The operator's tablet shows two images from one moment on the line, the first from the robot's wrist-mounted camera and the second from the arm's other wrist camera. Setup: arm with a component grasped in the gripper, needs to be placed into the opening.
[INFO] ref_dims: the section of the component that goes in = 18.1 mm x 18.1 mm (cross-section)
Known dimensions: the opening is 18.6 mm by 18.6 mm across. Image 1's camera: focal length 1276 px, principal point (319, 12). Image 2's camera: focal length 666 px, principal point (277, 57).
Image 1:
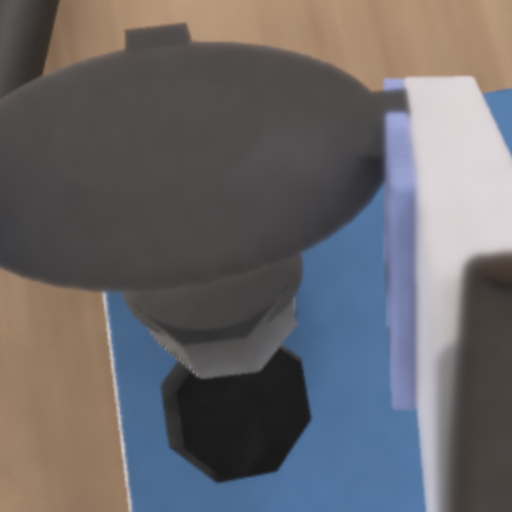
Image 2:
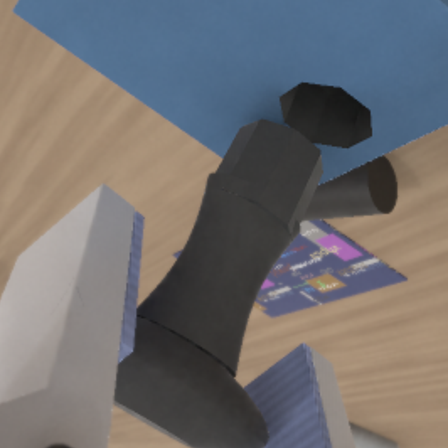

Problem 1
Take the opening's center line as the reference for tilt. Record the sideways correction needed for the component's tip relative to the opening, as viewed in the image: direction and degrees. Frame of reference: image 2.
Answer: Left, 5°
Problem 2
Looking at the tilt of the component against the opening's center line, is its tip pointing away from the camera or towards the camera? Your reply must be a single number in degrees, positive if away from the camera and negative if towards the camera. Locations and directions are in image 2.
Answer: -7
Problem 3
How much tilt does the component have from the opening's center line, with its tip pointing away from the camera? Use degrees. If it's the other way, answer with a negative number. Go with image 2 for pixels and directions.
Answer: -7
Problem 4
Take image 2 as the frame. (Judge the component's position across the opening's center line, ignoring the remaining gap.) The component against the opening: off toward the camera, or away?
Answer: away
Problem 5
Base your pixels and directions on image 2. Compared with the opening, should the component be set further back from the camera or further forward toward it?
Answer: Further forward
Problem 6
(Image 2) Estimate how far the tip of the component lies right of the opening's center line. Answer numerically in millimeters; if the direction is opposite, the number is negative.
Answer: -5.9
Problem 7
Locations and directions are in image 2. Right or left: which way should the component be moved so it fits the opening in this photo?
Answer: right
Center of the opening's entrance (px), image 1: (235, 402)
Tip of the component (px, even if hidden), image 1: (225, 306)
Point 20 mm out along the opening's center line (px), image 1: (217, 392)
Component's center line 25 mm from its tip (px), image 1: (200, 243)
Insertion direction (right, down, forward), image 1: [0.04, 0.34, 0.94]
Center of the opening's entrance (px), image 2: (325, 116)
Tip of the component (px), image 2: (283, 146)
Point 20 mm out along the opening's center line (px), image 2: (296, 199)
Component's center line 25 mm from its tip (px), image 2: (229, 253)
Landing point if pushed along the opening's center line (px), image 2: (288, 134)
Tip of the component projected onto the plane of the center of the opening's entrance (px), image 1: (228, 309)
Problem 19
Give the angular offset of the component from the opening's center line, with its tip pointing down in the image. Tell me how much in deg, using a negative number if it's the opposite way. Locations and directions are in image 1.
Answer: 9
